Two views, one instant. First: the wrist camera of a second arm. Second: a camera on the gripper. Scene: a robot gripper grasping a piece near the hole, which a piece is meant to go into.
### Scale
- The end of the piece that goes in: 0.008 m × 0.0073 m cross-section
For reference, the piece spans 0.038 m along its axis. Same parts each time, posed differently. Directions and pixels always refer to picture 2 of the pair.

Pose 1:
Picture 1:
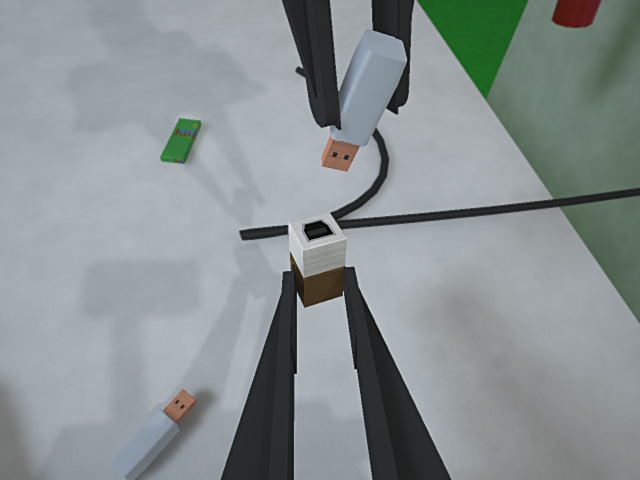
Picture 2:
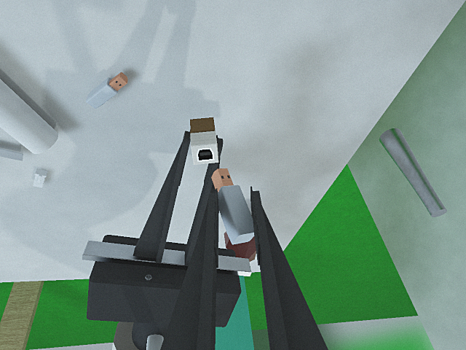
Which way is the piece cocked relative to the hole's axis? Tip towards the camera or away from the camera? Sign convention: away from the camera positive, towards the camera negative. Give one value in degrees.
-16.2
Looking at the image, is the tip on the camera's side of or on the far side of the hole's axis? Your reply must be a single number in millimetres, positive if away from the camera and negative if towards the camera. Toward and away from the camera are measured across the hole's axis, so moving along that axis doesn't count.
-4.3
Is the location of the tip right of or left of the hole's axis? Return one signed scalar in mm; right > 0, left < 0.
7.1
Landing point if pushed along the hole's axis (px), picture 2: (216, 147)
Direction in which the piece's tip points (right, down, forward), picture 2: [-0.32, -0.80, 0.51]

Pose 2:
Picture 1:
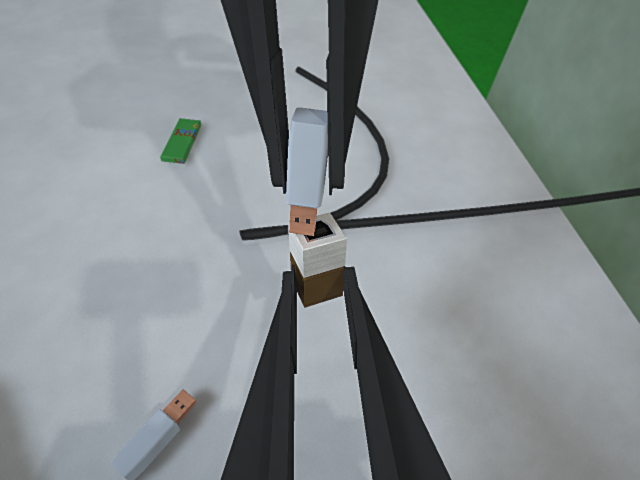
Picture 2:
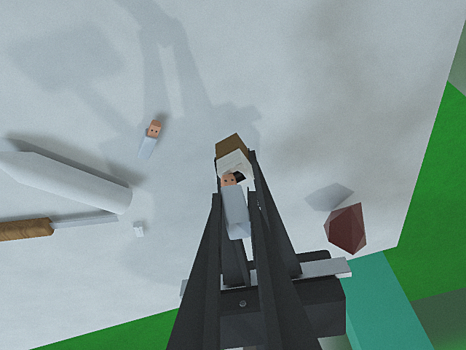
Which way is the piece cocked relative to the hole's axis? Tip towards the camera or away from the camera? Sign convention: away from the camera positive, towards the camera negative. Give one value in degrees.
4.3
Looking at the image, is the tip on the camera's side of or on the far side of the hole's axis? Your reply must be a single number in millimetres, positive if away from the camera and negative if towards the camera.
0.1
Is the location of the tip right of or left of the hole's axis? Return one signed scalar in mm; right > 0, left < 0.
-4.6
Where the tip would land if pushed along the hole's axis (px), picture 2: (227, 178)
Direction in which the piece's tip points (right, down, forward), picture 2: [-0.16, -0.57, 0.80]

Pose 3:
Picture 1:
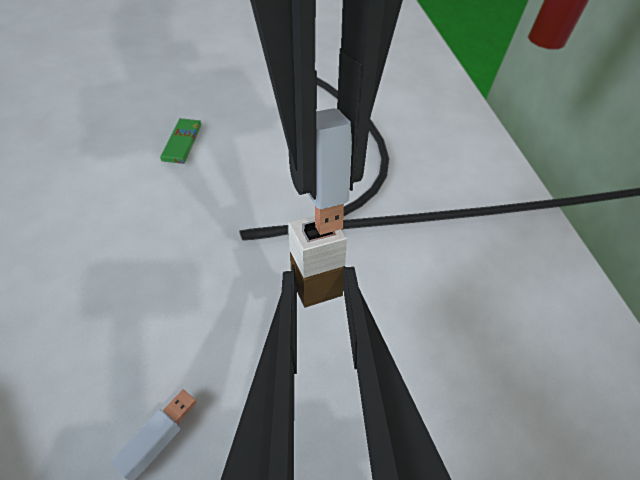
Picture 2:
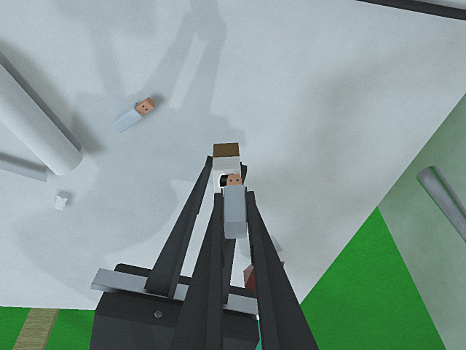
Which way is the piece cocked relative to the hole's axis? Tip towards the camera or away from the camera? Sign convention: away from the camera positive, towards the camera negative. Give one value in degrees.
0.4
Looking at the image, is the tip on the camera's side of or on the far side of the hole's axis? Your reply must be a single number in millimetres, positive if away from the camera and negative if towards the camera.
-0.6
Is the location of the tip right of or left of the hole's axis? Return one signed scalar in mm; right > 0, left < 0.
3.9
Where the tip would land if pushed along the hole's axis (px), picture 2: (234, 179)
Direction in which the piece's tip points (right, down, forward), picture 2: [-0.02, -0.56, 0.83]

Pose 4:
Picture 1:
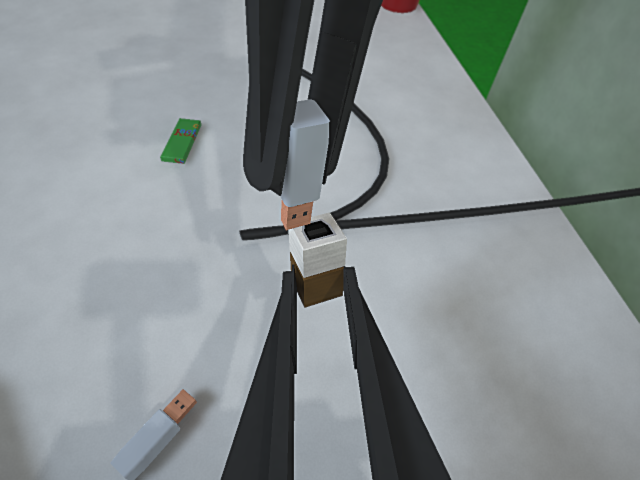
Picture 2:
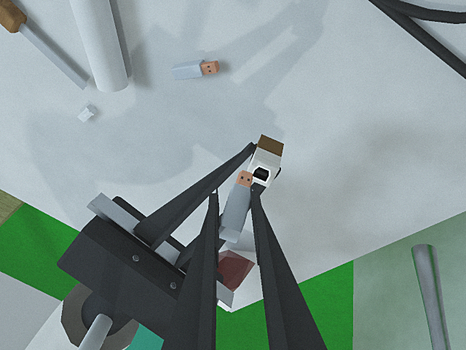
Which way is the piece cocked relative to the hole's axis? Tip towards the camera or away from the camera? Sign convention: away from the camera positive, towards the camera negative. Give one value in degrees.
-9.7
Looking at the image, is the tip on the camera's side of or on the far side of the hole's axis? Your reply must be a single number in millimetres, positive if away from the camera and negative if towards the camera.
-1.0
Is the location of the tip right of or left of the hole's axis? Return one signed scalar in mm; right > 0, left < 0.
-7.8
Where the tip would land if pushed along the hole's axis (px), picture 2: (248, 168)
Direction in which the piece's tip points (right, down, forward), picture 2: [0.23, -0.69, 0.69]
